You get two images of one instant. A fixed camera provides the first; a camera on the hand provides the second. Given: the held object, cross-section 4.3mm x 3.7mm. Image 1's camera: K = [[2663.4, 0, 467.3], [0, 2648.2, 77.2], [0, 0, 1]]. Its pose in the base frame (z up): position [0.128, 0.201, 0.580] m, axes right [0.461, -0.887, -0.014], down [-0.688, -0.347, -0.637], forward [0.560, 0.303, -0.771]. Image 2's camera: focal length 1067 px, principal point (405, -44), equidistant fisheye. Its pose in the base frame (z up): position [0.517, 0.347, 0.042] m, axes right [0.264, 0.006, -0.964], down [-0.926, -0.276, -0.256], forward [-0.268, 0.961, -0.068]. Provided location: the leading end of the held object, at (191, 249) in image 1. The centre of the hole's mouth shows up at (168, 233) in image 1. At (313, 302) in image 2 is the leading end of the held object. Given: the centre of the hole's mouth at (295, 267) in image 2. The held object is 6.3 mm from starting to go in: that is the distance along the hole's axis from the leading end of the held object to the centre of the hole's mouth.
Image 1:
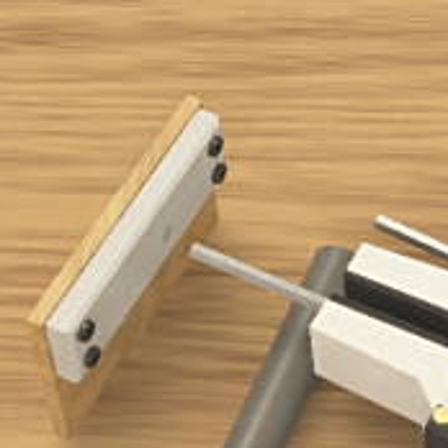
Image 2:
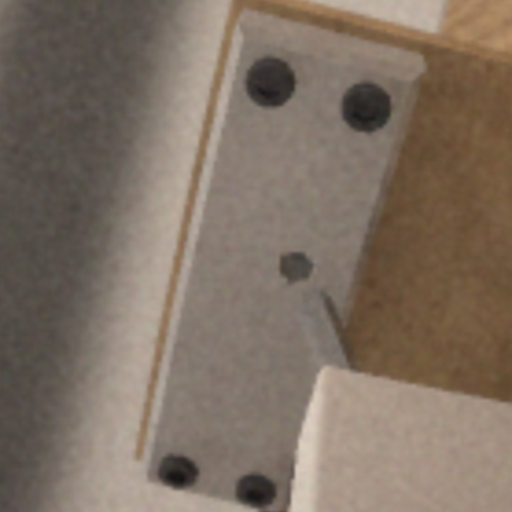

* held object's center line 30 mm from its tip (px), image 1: (300, 295)
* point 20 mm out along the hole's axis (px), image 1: (237, 260)
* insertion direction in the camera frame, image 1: [-0.90, -0.33, 0.29]
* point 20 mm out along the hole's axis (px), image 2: (279, 362)
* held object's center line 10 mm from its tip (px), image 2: (329, 345)
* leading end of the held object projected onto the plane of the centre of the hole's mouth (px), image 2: (317, 274)
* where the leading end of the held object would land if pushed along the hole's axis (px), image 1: (169, 240)
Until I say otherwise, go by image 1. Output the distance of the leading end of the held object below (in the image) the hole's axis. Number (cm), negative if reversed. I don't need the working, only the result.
0.2
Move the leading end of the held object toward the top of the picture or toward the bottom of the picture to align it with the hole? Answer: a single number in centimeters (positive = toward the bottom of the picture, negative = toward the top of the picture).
-0.2
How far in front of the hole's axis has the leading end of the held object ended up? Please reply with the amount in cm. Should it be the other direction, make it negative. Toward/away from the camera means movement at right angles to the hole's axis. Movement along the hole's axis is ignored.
-0.2
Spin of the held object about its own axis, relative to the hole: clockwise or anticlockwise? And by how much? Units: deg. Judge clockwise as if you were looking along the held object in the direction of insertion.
Can't tell exactly from this view: probably between 6 degrees clockwise and 23 degrees anticlockwise. A closer look or another angle would help.
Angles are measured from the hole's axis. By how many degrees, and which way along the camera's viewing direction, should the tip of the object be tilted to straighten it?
15° away from the camera
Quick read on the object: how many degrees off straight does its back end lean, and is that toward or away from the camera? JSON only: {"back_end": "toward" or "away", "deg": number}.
{"back_end": "away", "deg": 15}
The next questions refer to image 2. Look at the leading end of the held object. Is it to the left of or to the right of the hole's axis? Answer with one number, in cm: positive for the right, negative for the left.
0.3
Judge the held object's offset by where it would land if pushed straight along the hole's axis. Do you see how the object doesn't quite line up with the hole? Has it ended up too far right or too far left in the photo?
It's ended up too far right.
